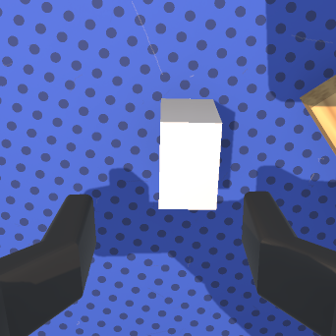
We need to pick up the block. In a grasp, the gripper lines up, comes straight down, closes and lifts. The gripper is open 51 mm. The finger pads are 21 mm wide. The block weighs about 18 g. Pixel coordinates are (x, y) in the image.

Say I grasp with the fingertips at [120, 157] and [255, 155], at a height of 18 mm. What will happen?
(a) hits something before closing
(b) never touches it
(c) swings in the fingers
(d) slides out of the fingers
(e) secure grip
e
